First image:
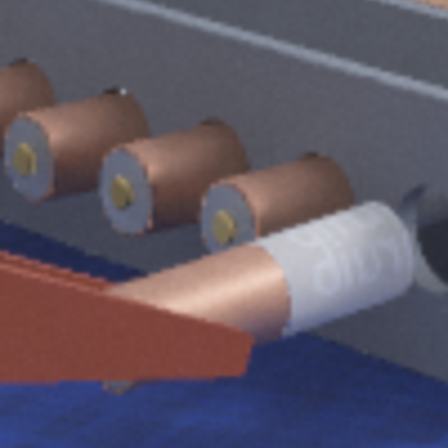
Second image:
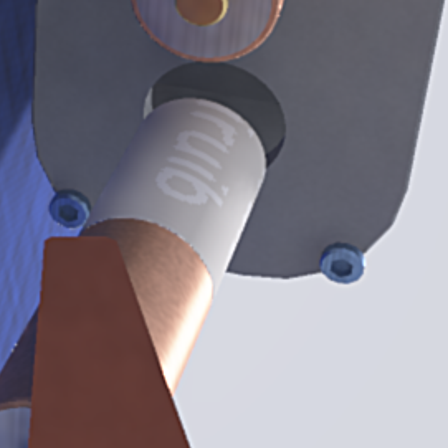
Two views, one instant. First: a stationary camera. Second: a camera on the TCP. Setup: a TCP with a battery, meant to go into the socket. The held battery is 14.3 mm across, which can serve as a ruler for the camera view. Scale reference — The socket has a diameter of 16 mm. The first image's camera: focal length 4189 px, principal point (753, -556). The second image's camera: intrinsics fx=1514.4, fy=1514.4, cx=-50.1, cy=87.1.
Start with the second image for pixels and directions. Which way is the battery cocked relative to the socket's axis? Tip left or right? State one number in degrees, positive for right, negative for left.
+4
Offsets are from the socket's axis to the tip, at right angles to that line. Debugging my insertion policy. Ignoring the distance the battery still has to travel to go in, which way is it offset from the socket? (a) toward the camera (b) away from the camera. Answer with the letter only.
a
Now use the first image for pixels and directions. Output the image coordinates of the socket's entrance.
(430, 239)
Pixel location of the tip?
(384, 249)
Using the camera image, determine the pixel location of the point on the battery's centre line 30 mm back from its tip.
(221, 305)
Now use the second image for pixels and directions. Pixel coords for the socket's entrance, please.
(213, 123)
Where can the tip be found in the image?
(200, 154)
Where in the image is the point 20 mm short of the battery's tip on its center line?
(148, 260)
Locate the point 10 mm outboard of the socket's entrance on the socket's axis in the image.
(196, 171)
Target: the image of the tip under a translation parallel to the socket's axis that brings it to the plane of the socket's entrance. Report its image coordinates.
(214, 115)
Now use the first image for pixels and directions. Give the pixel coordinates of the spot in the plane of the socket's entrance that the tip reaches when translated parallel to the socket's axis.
(426, 237)
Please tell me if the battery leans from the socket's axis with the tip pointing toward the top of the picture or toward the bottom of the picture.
up
